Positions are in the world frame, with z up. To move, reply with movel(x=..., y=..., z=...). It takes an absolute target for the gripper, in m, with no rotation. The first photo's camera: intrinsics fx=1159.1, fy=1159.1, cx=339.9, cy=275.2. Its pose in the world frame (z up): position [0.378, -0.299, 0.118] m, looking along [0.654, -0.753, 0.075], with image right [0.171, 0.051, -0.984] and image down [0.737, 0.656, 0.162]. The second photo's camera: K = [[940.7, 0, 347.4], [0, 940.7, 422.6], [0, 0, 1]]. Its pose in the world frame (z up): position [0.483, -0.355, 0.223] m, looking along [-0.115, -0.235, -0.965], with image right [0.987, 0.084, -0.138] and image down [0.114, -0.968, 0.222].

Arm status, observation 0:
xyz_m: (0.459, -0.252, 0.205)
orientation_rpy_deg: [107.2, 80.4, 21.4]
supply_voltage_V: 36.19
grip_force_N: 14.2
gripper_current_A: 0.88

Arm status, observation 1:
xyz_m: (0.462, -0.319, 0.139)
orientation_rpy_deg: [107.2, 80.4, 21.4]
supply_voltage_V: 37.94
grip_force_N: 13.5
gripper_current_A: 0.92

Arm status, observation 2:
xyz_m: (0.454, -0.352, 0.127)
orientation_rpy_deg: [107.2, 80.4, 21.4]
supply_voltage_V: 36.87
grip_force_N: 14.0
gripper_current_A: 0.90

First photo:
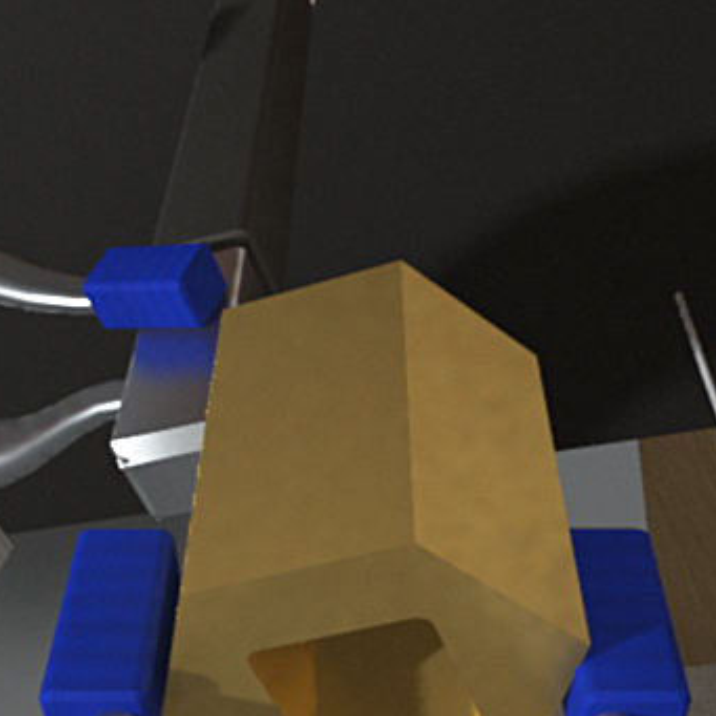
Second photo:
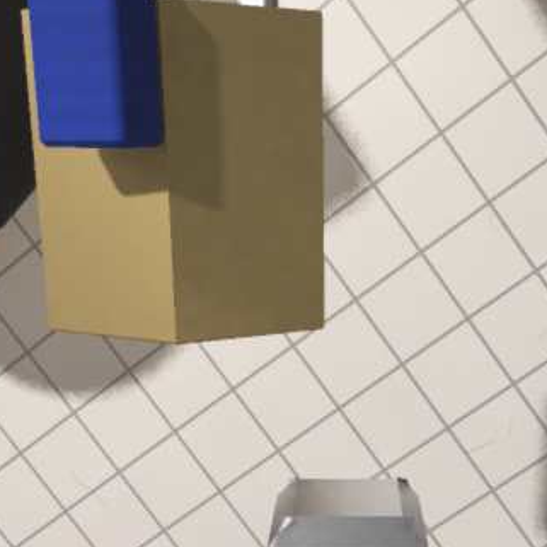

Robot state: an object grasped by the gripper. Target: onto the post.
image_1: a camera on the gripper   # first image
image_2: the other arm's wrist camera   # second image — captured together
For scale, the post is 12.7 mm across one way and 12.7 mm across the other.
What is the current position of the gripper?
(0.454, -0.352, 0.127)
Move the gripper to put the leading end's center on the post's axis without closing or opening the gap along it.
movel(x=0.474, y=-0.352, z=0.150)
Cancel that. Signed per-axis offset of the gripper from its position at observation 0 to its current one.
(-0.005, -0.100, -0.078)
